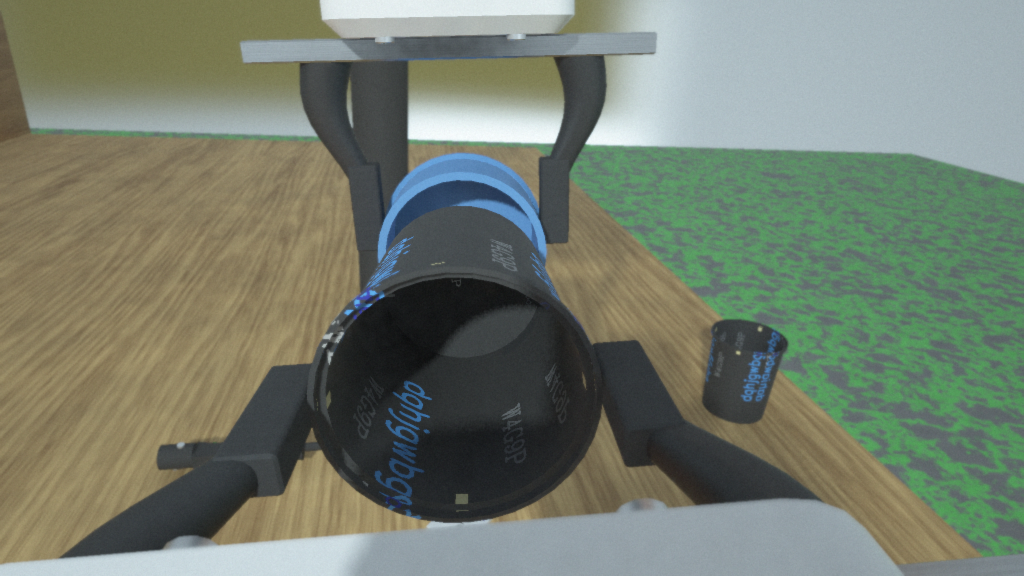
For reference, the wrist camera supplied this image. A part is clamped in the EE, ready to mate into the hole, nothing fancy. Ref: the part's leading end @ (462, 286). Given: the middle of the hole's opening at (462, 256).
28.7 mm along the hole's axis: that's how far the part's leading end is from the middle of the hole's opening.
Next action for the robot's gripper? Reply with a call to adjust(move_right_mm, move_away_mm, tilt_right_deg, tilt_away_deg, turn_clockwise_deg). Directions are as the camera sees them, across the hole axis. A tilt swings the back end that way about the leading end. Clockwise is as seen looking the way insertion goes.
adjust(-0.4, 1.4, 0, 0, 0)
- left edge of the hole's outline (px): (385, 252)
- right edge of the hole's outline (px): (538, 259)
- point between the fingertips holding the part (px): (458, 369)
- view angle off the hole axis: 18°
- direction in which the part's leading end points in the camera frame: [-0.06, -0.35, 0.94]
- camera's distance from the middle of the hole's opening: 18.0 cm
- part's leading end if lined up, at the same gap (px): (461, 291)
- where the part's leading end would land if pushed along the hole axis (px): (464, 251)
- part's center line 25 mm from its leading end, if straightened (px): (461, 327)
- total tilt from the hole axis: 0°
